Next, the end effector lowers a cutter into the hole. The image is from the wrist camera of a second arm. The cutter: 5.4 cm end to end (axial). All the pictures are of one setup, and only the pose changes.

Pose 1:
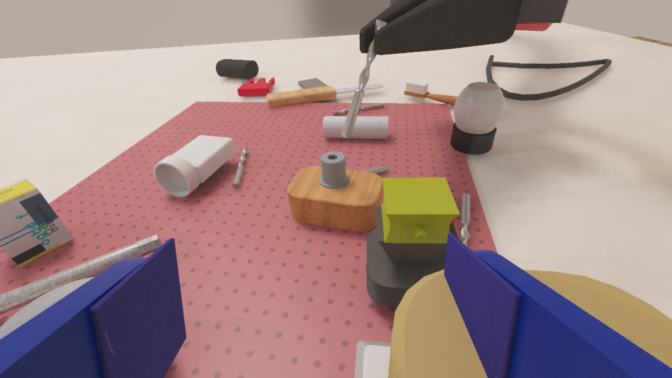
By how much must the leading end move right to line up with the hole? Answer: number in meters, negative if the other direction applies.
-0.0072
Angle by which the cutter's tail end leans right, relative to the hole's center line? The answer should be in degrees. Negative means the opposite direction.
19
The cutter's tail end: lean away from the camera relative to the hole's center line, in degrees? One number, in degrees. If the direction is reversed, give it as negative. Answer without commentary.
4
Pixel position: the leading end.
(345, 136)
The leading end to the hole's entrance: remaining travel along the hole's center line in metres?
0.0153 m

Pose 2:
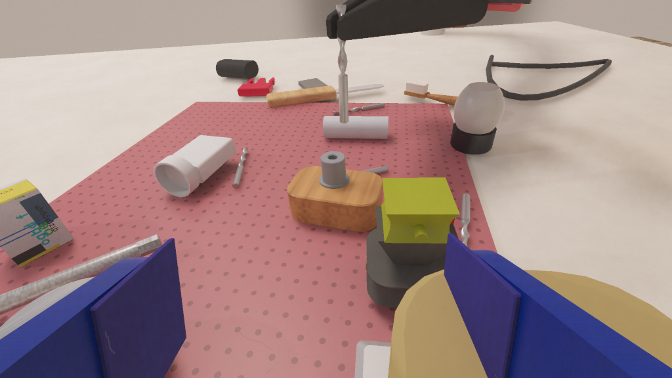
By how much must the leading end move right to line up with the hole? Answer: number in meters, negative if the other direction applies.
-0.0071
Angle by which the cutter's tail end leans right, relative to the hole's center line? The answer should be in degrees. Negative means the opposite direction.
1
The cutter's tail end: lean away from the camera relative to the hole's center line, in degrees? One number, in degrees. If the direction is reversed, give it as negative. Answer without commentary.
4
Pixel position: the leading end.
(344, 122)
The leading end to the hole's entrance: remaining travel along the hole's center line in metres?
0.0182 m

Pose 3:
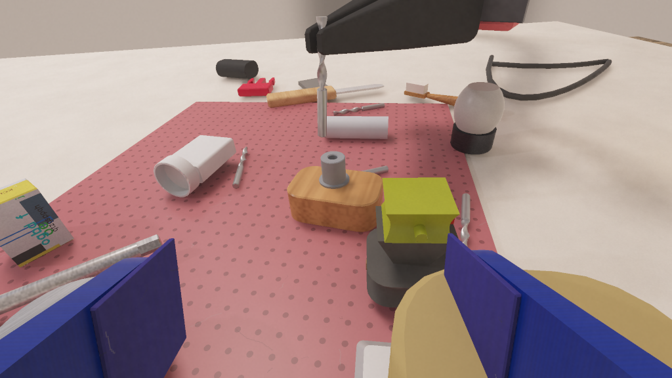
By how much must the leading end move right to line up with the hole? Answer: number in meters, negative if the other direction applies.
0.0048
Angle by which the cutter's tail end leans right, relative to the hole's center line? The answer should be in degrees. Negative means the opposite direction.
4
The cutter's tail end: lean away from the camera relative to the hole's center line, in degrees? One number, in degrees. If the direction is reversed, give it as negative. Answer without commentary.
-1
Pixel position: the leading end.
(322, 135)
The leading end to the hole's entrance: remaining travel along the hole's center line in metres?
0.0156 m

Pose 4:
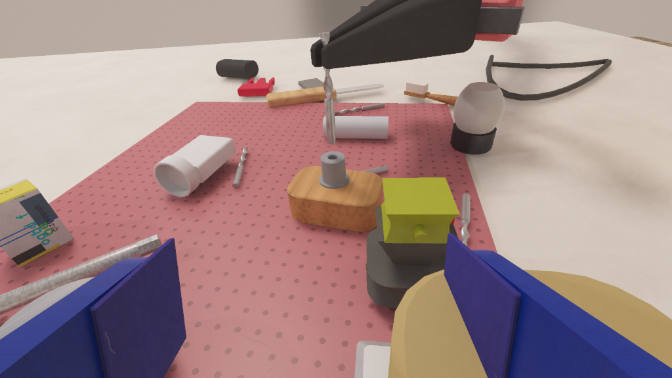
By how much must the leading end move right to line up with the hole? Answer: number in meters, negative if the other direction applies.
0.0000
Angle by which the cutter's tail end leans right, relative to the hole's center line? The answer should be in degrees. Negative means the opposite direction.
0
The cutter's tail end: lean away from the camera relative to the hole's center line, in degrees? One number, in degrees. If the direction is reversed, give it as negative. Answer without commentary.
0
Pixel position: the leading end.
(331, 143)
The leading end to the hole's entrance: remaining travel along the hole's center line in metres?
0.0084 m

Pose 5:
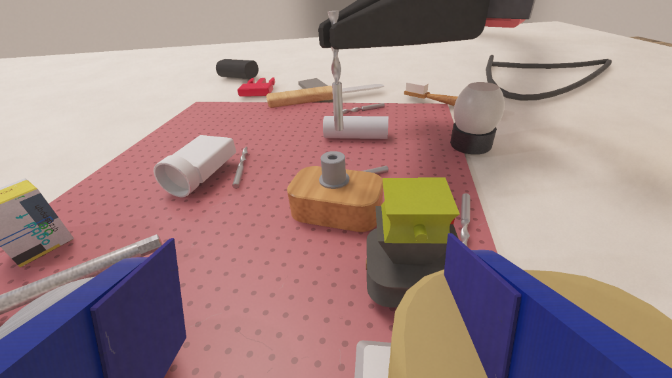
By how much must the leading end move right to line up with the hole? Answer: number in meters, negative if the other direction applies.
-0.0043
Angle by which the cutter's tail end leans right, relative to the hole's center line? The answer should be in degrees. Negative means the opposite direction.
0
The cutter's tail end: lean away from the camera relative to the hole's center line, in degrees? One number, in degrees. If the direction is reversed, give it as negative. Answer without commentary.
0
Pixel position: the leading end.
(339, 129)
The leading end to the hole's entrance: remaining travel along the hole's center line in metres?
0.0167 m

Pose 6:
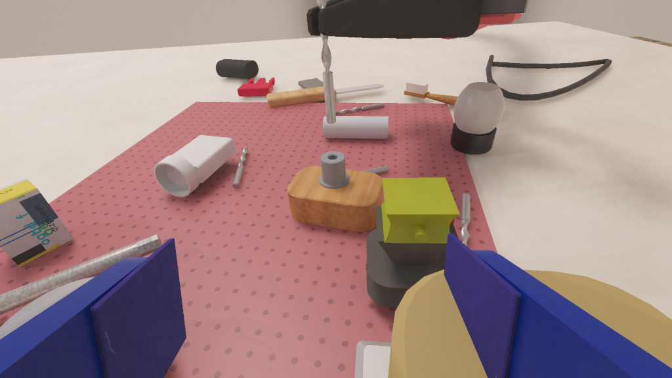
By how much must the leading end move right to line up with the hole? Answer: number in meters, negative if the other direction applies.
-0.0005
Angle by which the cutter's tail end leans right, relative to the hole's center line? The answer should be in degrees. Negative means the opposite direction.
-1
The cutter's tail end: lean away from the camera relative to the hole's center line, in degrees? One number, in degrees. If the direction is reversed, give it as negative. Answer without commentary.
4
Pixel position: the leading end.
(331, 122)
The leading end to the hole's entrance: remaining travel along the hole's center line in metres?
0.0223 m

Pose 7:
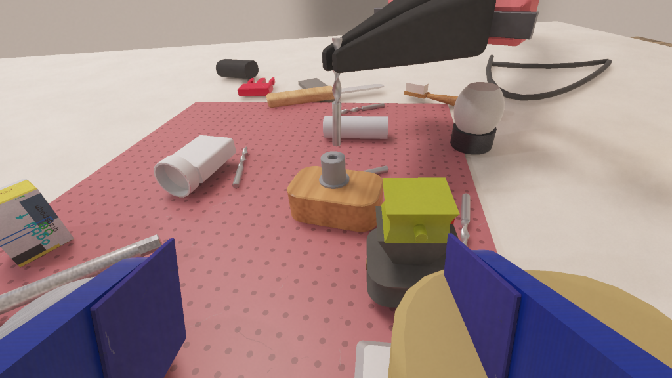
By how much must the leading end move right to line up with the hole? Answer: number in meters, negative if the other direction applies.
-0.0025
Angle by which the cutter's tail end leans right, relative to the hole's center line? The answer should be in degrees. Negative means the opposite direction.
3
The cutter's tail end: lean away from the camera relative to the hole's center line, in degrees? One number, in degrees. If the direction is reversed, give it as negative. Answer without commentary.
-1
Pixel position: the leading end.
(336, 144)
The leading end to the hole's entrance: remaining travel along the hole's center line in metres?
0.0058 m

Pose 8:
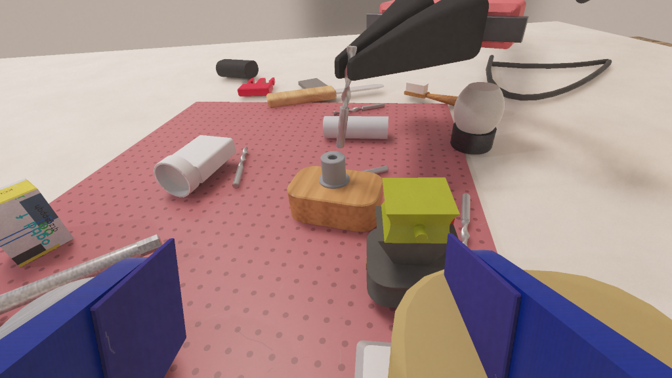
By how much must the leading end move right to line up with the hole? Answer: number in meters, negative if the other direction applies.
-0.0044
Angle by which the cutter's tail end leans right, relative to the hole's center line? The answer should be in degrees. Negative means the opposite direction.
8
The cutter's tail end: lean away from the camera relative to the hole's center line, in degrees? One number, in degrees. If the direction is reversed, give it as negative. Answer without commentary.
-6
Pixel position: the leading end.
(340, 146)
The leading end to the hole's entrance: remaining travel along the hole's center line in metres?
0.0030 m
